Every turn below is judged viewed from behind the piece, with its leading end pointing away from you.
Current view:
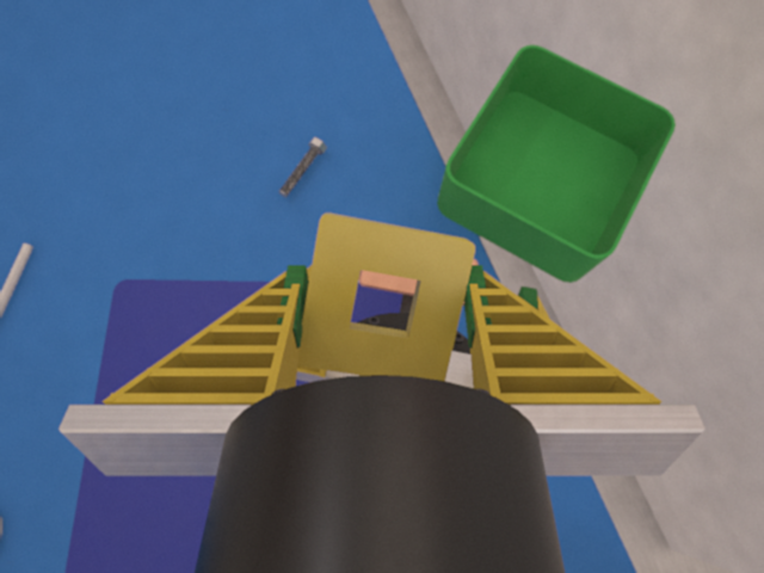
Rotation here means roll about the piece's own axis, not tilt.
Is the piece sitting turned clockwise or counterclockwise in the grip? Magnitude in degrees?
11 deg clockwise
